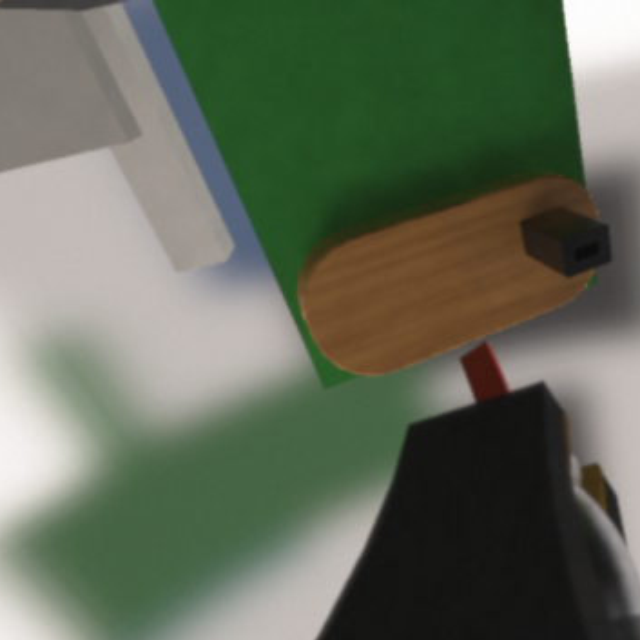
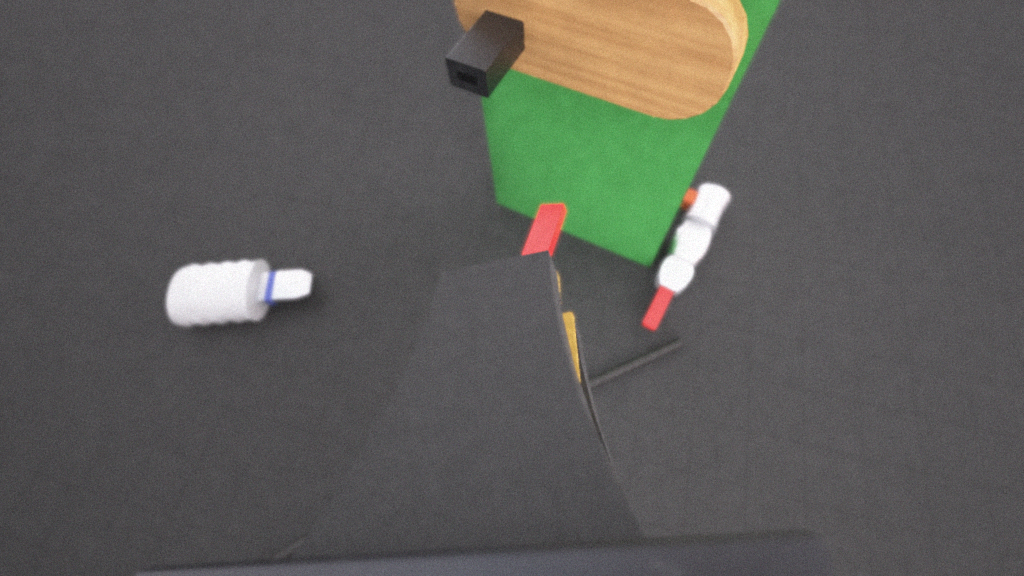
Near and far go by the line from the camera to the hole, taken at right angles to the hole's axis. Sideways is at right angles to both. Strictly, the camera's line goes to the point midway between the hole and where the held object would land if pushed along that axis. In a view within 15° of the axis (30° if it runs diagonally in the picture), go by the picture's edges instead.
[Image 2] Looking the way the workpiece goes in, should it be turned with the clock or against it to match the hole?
With it
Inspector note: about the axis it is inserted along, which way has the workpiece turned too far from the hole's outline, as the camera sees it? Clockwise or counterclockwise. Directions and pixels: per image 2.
counterclockwise
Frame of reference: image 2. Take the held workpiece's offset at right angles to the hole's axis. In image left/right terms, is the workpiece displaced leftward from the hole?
No
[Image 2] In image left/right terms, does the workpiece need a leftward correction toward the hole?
Yes
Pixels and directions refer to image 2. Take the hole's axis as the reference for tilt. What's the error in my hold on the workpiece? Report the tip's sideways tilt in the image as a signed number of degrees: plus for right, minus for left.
-5°
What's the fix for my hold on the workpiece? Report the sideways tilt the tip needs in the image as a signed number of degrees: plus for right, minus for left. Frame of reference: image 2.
5°
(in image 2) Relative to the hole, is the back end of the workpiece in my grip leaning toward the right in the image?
Yes
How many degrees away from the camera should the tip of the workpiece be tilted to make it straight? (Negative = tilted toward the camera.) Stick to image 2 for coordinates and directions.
-13°
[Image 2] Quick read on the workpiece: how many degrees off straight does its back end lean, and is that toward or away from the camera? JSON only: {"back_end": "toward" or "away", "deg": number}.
{"back_end": "toward", "deg": 13}
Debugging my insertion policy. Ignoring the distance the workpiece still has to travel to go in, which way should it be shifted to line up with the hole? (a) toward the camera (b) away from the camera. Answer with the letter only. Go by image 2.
b
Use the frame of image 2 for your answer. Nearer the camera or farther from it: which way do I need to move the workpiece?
Farther from it.
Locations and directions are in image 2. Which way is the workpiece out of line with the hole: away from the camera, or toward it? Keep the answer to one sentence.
It is out of line toward the camera.
